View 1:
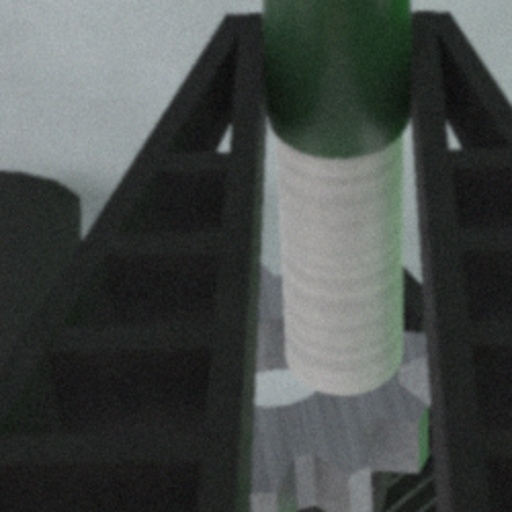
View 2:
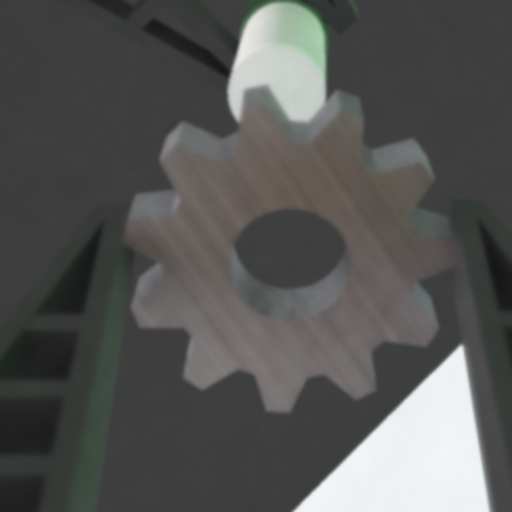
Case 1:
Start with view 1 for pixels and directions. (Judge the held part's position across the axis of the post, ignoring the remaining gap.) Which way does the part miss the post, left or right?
left

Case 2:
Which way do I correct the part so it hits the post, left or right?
right

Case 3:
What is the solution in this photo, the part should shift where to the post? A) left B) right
B

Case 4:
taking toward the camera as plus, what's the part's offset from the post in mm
-10.6 mm
